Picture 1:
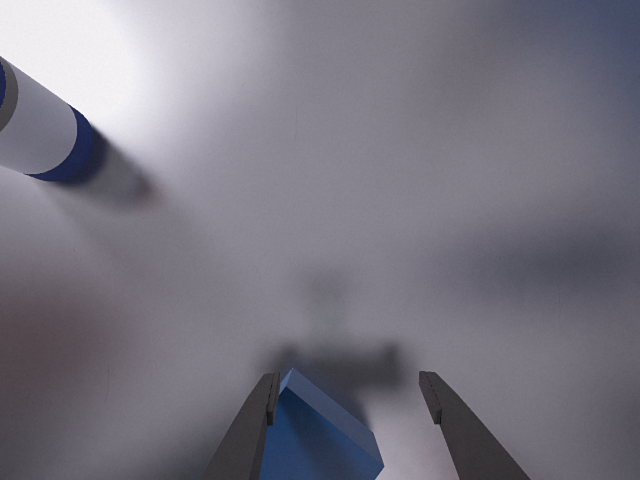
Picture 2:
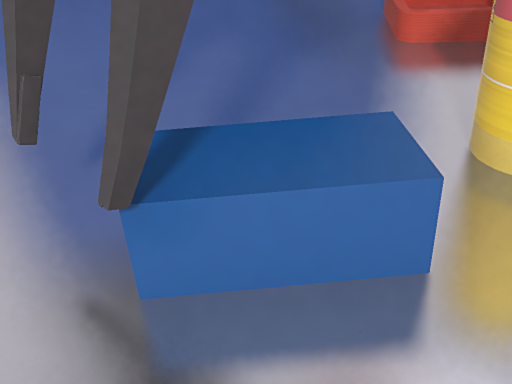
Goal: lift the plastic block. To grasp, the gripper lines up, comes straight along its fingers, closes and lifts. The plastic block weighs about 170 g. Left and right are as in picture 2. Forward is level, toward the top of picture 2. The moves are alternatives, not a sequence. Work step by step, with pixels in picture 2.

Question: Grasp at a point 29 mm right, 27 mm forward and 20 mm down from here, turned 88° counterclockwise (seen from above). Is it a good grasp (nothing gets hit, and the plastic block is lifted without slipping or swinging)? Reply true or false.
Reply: Open fingertips: (104, 207) and (231, 153)
Their height above the table: 21 mm
Way in: clear.
The fingers overlap it by 18 mm from their tips.
They meet a corner or a slope.
That's too steep for friction to hold.
Answer: false

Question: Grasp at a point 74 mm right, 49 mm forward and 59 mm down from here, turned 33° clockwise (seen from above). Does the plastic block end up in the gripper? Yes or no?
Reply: Open fingertips: (278, 192) and (306, 263)
Their height above the table: -18 mm
Way in: a finger hits the plastic block at (369, 133).
Answer: No
